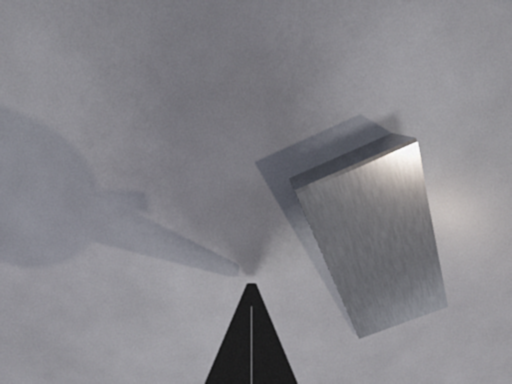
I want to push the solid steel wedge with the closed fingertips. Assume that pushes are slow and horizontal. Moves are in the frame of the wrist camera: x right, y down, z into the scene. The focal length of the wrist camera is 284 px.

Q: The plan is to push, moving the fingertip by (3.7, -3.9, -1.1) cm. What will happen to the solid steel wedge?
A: It slides, and turns clockwise by about 15° (seen from above).
